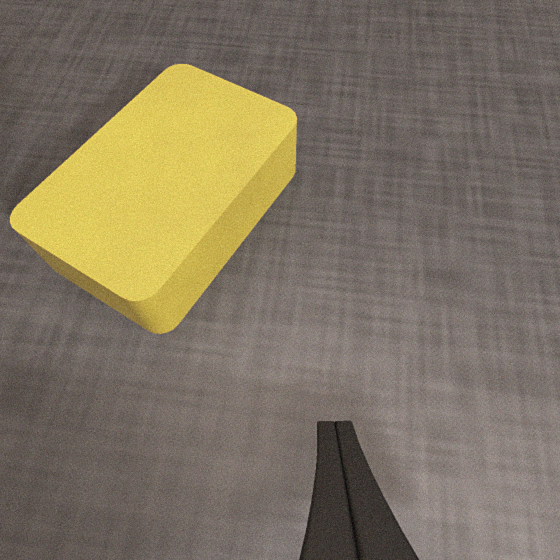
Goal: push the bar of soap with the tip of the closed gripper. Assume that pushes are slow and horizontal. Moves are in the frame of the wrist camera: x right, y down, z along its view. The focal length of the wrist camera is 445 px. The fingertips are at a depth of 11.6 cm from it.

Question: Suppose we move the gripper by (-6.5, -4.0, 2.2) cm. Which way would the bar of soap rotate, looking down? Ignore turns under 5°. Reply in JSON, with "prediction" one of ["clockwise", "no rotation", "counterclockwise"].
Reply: {"prediction": "clockwise"}
